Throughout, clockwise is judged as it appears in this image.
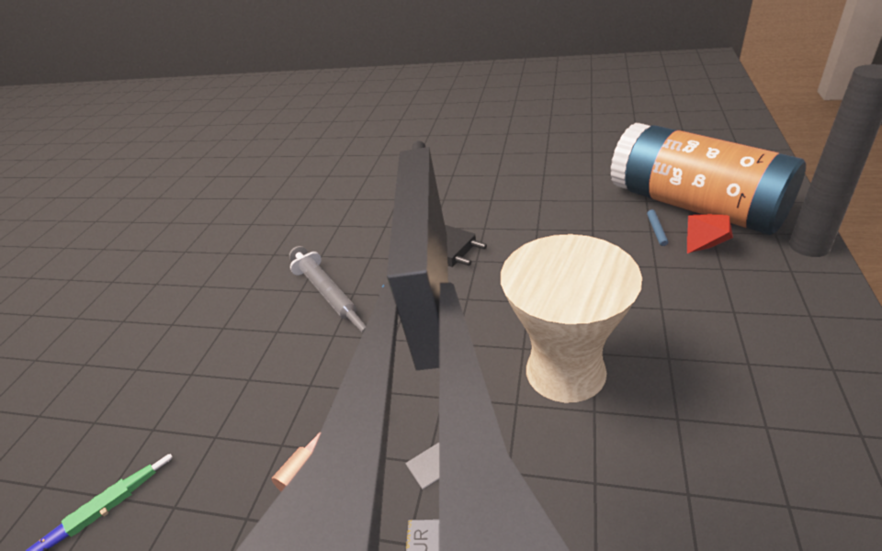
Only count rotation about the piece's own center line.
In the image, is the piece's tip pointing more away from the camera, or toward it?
away
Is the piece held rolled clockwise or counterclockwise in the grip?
counterclockwise
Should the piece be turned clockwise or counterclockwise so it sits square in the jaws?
clockwise
